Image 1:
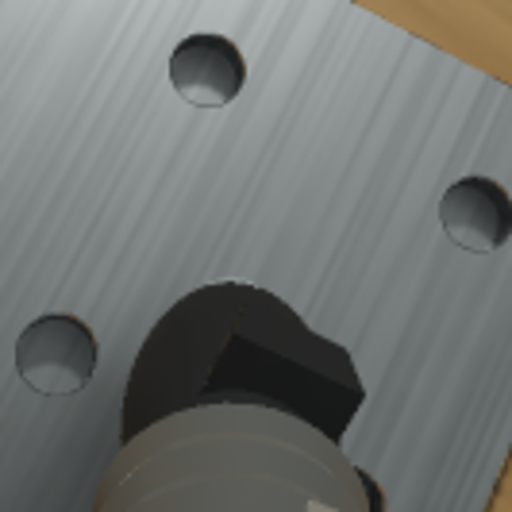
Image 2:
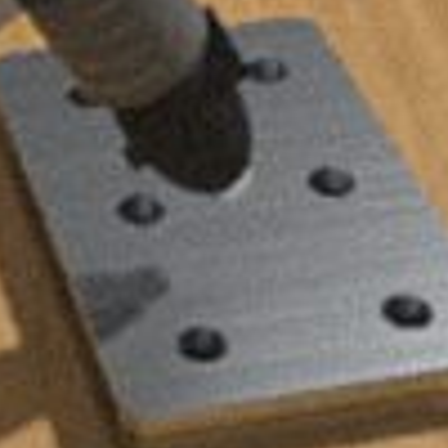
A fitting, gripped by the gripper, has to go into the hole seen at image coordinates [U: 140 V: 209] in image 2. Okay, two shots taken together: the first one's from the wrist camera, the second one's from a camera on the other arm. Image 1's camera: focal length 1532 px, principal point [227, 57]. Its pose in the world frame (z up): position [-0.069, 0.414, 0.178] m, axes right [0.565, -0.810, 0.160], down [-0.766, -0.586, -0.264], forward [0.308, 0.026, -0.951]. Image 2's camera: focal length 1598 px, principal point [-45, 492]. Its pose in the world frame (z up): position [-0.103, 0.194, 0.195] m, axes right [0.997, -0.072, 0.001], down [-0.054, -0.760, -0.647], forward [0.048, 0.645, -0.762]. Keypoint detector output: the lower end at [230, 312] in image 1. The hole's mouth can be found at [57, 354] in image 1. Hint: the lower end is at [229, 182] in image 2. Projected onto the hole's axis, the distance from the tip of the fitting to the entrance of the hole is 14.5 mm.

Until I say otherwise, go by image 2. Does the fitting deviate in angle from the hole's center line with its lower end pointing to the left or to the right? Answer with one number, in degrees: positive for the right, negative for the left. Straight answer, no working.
26
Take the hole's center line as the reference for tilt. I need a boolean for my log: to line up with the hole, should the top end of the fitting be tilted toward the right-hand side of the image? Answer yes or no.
yes
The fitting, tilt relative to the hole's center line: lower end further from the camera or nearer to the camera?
further
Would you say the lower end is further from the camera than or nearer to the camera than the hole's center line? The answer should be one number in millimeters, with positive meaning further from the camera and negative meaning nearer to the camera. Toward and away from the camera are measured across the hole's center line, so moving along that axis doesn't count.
-8.3
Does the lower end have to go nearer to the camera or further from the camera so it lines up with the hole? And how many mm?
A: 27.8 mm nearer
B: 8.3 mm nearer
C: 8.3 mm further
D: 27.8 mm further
C
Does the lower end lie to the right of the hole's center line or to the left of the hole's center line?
right
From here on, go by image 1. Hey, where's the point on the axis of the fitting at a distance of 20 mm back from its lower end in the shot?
[230, 411]
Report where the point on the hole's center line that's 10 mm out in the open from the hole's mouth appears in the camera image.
[62, 346]
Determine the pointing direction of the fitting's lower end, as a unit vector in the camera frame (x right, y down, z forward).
[0.00, -0.27, 0.96]
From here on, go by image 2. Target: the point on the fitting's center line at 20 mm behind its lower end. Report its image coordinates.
[184, 115]
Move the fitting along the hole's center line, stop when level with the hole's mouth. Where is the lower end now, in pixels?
[218, 249]
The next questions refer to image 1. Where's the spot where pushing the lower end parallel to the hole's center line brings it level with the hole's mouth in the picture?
[208, 326]
